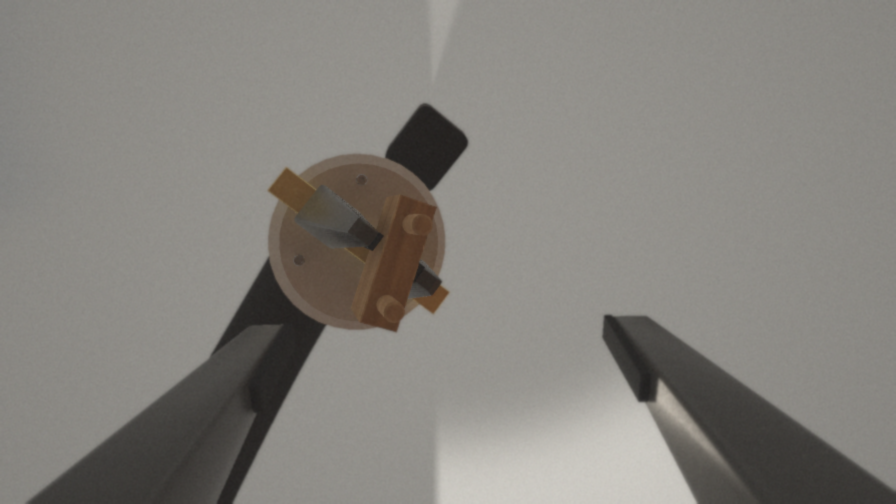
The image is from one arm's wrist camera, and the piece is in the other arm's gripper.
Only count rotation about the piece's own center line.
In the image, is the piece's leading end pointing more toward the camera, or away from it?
toward

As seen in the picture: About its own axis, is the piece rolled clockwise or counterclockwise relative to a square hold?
counterclockwise
